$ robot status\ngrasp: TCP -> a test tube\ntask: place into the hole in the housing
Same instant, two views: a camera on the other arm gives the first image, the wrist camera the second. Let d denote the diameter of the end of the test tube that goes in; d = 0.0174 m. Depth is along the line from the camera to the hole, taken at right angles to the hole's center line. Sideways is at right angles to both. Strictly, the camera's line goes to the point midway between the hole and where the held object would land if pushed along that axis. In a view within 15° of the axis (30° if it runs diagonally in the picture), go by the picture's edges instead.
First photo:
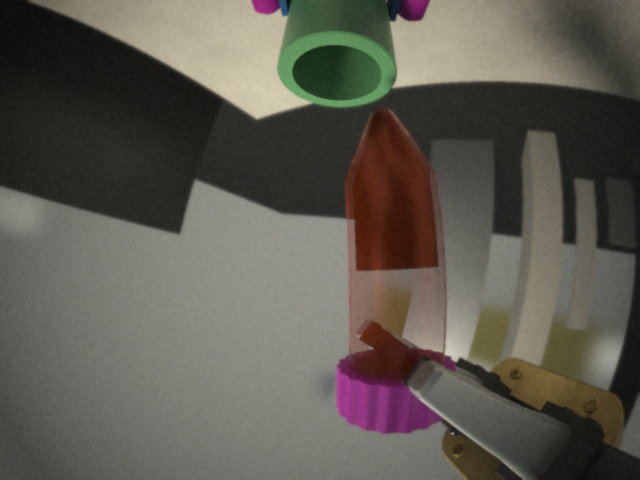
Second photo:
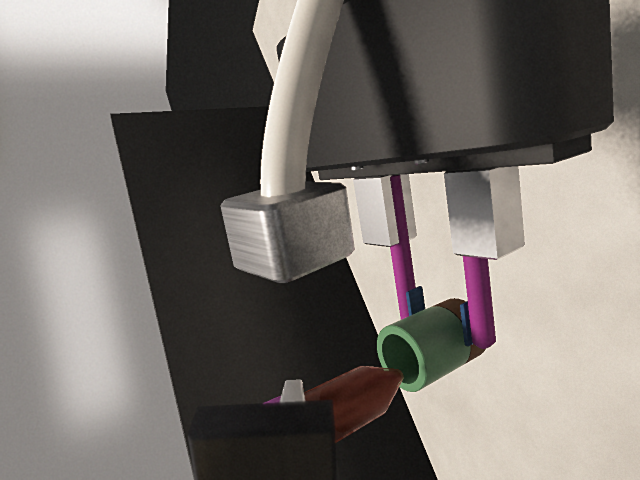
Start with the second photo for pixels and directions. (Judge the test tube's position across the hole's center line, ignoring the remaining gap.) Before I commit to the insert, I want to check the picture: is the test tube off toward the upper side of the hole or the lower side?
It's off toward the lower side in the picture.

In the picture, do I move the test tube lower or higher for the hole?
Move it higher in the picture.

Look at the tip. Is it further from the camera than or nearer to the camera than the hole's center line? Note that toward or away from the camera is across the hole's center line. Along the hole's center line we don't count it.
nearer

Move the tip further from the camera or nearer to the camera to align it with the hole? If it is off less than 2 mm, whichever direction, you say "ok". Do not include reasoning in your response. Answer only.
further

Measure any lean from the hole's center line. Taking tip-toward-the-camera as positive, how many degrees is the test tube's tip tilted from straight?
-6 degrees
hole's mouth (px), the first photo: (336, 76)
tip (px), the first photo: (381, 113)
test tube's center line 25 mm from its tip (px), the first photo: (395, 230)
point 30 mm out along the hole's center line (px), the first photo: (330, 201)
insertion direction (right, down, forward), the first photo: [0.08, -0.99, 0.08]
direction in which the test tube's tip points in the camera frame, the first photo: [-0.01, -0.99, 0.15]
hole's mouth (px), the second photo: (399, 358)
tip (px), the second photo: (398, 374)
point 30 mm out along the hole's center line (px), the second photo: (340, 388)
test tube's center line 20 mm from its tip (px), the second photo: (360, 395)
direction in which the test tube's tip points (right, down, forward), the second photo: [0.76, -0.15, 0.63]
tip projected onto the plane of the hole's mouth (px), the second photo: (418, 364)
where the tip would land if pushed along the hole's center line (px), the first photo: (379, 78)

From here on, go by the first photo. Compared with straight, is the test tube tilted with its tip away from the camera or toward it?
It's tilted with its tip away from the camera.
